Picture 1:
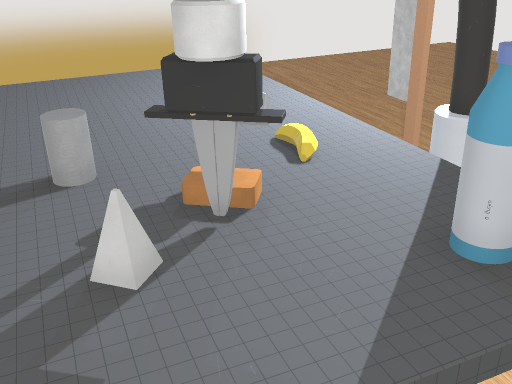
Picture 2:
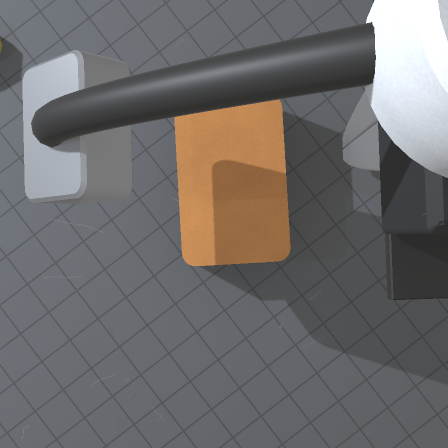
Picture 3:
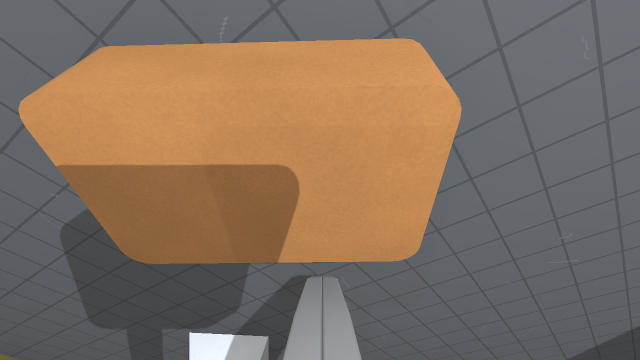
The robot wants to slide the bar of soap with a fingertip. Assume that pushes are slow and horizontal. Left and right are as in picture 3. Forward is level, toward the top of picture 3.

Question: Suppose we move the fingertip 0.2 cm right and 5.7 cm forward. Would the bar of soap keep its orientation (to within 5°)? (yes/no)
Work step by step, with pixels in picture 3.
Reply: The push goes from [322, 281] to [331, 170].
In picture 3, it goes mostly up.
The center of mass is at [264, 164]. Projected to the push's height, it's at [265, 158].
The push's line passes right of the center of mass.
Pushing up, right of the center of mass, turns it counterclockwise.
Answer: no

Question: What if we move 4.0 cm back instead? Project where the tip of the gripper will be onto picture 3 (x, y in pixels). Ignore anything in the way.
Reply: [321, 325]

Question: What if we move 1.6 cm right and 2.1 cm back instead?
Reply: [358, 306]
